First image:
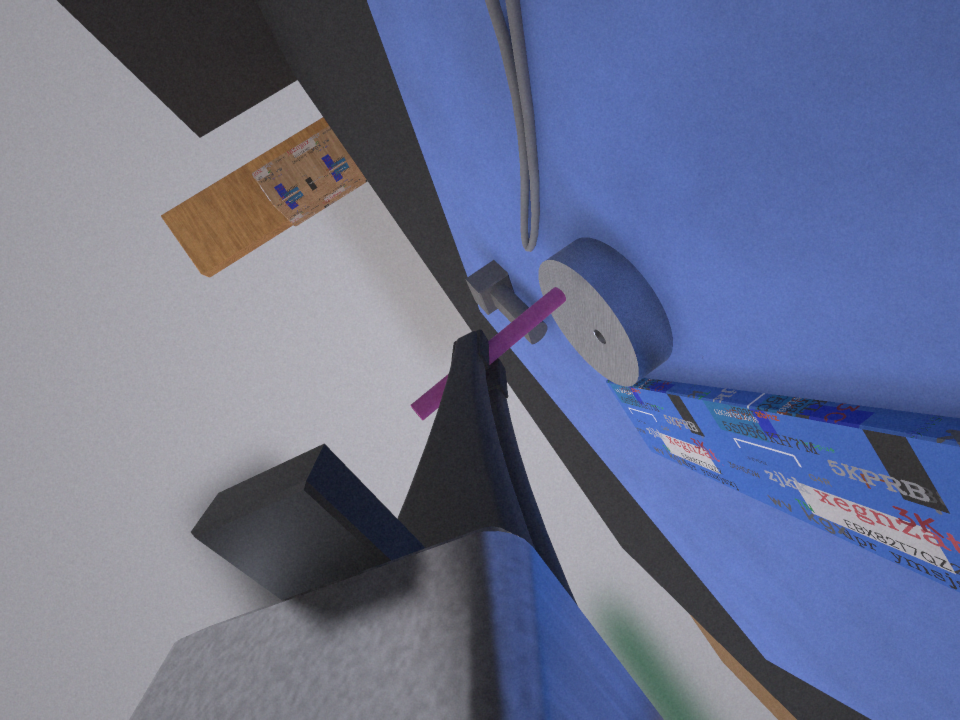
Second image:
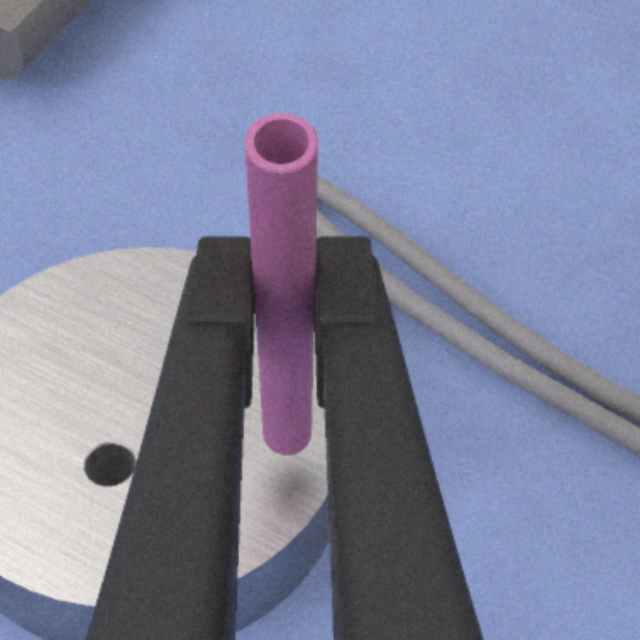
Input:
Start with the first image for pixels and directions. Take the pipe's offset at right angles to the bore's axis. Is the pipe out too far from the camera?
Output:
No
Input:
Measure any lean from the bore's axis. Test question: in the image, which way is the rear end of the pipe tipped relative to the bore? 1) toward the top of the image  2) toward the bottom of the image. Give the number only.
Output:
2
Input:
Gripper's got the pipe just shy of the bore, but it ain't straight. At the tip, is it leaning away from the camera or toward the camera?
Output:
Away
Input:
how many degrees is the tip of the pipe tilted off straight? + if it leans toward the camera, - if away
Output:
-8°
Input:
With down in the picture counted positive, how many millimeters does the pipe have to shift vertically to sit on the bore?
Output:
22.6 mm
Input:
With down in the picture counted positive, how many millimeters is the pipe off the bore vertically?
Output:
-22.6 mm
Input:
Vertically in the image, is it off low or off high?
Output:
High
